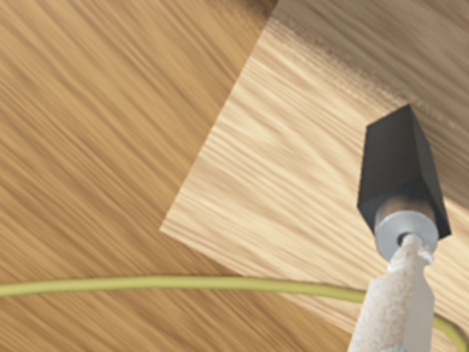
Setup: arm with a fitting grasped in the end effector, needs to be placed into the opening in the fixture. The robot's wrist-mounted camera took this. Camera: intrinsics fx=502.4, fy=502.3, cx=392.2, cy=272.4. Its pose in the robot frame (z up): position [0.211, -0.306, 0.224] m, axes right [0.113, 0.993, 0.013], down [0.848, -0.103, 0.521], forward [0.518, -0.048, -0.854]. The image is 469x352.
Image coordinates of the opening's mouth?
(406, 240)
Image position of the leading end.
(412, 242)
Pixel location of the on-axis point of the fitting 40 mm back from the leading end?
(396, 320)
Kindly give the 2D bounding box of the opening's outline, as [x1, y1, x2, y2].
[396, 231, 416, 249]
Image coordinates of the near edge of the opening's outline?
(405, 231)
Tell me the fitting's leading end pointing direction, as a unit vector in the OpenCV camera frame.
[0.12, -0.45, 0.88]
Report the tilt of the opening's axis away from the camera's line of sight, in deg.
28 deg
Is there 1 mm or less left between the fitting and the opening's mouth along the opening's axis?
Yes
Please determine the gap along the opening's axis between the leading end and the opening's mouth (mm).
0.5 mm
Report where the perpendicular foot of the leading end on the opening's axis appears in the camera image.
(406, 241)
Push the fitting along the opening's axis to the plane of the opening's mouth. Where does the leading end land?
(412, 241)
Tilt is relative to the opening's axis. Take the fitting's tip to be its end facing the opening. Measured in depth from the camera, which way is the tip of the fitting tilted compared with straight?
Away from the camera
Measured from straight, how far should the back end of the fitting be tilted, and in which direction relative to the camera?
5°, away from the camera
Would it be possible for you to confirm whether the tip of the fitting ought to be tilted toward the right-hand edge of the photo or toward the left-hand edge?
It ought to be tilted toward the left-hand edge.
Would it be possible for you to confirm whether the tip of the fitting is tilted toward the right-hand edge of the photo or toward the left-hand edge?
It is tilted toward the right-hand edge.
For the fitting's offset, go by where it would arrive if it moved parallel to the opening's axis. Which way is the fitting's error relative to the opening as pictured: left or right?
Right
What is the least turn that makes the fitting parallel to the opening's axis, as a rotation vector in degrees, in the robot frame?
[-7, 5, 0]
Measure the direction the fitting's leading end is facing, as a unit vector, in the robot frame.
[0.09, 0.12, -0.99]
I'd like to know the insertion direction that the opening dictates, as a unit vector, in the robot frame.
[0.00, 0.00, -1.00]
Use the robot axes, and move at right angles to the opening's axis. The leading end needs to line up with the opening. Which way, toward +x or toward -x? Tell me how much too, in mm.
-x, 0.6 mm
